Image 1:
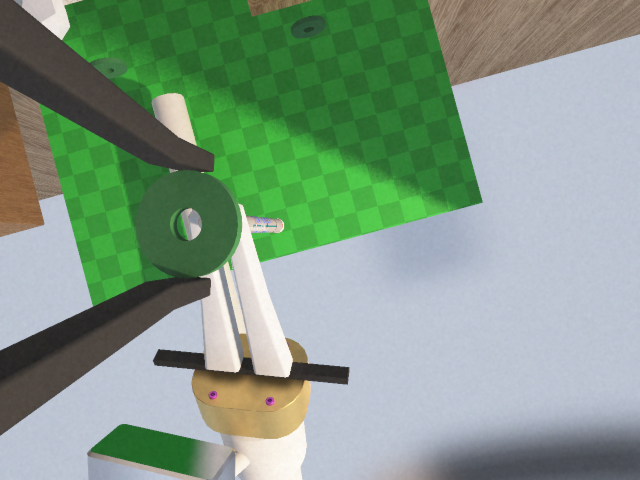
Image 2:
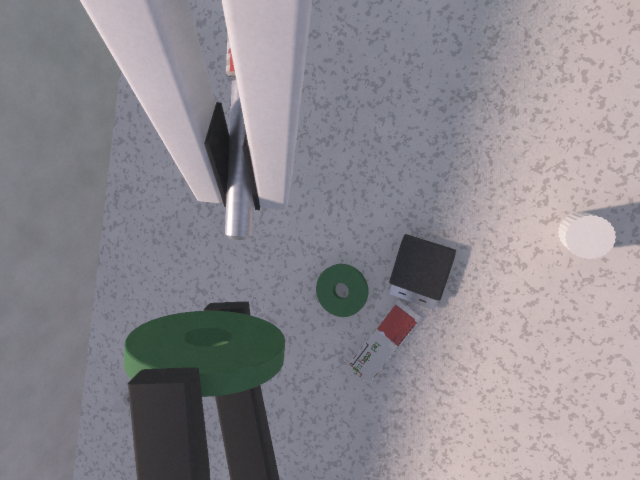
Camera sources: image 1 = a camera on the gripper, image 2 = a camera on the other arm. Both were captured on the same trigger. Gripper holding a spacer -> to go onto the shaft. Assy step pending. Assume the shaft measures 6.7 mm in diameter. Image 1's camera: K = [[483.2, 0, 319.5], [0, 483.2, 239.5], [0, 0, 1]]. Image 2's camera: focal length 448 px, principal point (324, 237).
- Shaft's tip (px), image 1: (204, 222)
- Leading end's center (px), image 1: (192, 224)
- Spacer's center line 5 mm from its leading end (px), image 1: (186, 224)
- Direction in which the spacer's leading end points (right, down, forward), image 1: [0.16, -0.01, 0.99]
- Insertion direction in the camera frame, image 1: [0.16, -0.02, 0.99]
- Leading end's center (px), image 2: (208, 336)
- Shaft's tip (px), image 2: (238, 238)
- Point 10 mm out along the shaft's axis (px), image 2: (236, 277)
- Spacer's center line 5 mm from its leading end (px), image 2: (207, 354)
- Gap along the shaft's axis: 26.1 mm
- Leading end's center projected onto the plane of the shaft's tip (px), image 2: (212, 236)
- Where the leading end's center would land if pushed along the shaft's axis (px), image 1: (217, 225)
